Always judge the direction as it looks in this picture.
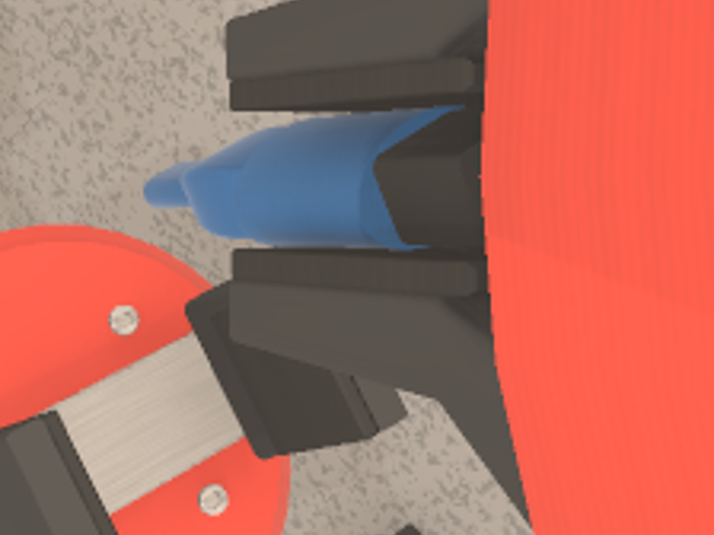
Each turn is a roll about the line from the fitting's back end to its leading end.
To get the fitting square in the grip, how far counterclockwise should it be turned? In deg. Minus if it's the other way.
-25
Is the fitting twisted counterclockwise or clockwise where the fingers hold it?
counterclockwise
